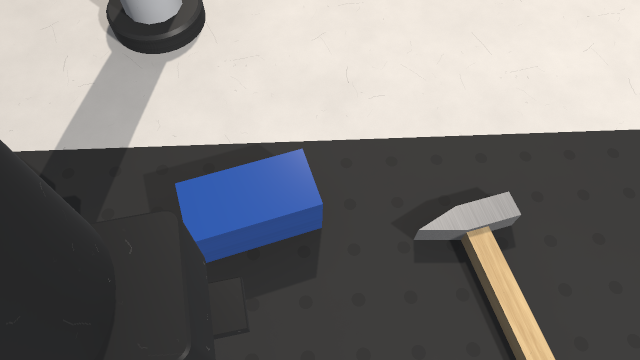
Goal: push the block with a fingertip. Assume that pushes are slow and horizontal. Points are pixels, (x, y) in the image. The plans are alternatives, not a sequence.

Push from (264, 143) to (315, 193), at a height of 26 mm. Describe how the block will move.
It slides, and turns clockwise by about 35° (seen from above).

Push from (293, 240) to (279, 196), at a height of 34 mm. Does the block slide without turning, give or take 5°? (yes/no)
no

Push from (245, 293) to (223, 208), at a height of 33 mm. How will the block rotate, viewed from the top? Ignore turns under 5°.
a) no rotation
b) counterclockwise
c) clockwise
c

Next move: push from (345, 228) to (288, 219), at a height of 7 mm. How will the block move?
It slides along with almost no turn.
